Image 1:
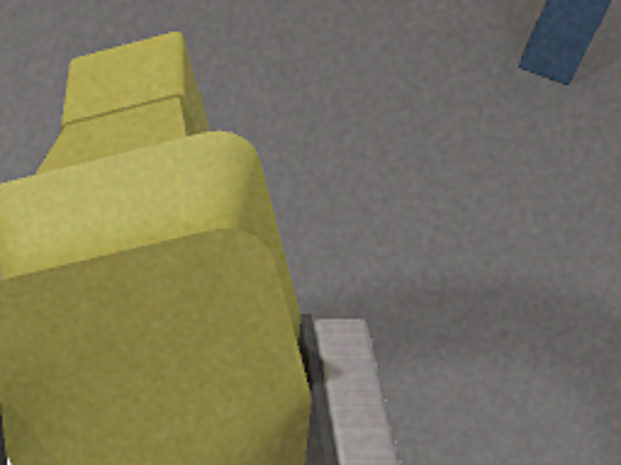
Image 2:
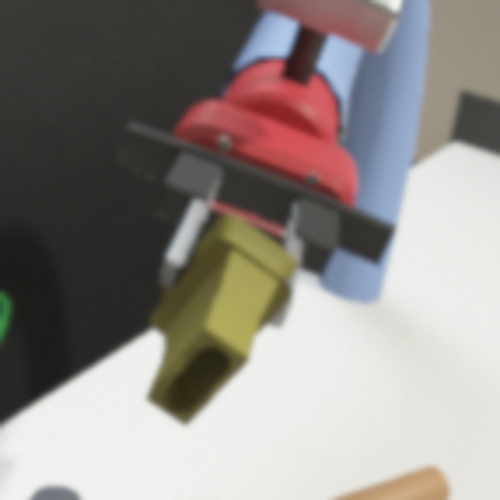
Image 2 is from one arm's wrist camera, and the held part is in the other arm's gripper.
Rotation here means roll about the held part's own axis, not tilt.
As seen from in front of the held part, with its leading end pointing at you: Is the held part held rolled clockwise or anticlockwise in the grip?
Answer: clockwise
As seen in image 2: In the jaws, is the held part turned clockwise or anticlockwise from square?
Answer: clockwise
